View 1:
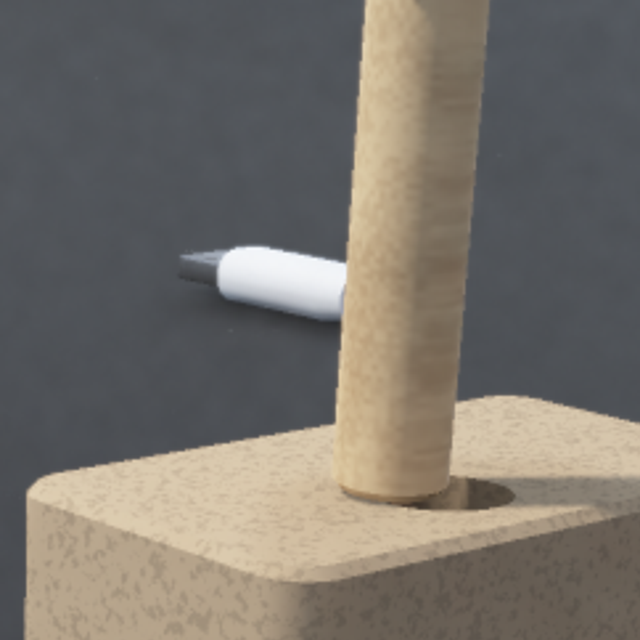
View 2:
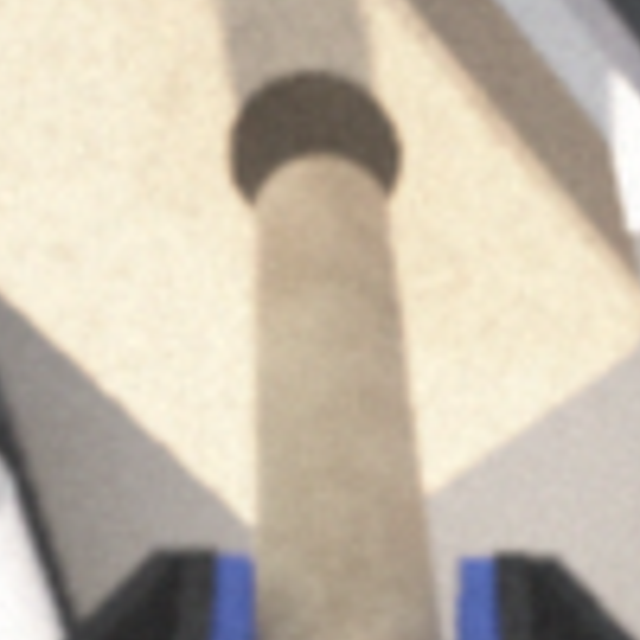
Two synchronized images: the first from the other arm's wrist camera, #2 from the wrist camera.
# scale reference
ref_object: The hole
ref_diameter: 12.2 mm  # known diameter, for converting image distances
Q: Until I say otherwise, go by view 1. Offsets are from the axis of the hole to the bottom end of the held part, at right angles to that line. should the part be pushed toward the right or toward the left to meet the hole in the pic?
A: toward the right
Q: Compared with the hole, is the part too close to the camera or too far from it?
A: Too close
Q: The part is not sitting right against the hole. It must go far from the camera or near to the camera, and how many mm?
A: Far from the camera, by 0.8 mm.
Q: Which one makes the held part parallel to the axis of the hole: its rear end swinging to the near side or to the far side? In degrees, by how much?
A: far side, 2°
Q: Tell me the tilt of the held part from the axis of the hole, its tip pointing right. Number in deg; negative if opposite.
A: -2
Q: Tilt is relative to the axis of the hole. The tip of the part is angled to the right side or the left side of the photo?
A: It is angled to the left side.
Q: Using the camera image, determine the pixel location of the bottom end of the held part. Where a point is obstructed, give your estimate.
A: [389, 488]
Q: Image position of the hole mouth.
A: [441, 492]
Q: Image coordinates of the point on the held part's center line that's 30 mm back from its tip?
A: [417, 124]
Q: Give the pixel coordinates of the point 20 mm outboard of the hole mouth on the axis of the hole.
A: [452, 251]
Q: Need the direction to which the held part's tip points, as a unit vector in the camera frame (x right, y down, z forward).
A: [-0.05, 0.96, 0.27]
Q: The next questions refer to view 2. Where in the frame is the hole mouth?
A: [314, 157]
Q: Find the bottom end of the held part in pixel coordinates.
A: [321, 218]
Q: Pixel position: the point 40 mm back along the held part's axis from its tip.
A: [342, 533]
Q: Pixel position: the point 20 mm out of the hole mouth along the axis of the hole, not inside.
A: [308, 301]
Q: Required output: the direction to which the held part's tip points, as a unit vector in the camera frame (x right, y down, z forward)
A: [-0.08, -0.65, 0.76]
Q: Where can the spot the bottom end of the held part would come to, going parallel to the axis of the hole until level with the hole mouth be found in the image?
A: [321, 216]
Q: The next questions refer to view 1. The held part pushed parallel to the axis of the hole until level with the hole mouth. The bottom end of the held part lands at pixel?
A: [389, 492]
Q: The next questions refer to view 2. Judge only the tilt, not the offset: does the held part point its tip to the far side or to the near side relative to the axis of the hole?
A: far side
